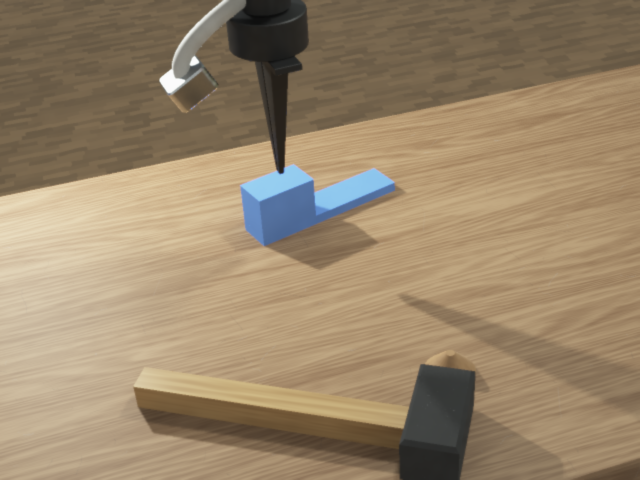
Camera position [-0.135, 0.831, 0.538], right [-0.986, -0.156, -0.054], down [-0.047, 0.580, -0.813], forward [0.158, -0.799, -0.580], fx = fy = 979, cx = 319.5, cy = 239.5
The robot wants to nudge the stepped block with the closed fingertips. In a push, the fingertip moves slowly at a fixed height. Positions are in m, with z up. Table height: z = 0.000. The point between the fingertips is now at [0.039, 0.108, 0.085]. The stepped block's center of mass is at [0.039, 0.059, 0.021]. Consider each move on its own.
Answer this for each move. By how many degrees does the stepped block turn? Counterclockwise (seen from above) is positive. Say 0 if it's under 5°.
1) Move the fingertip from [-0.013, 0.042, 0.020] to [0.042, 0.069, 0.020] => -12
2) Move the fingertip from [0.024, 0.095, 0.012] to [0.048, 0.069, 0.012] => -16
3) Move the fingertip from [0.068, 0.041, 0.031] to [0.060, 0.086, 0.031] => 21
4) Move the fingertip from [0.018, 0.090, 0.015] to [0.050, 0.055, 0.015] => -20
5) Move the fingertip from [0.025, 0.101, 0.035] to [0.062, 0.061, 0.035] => -25
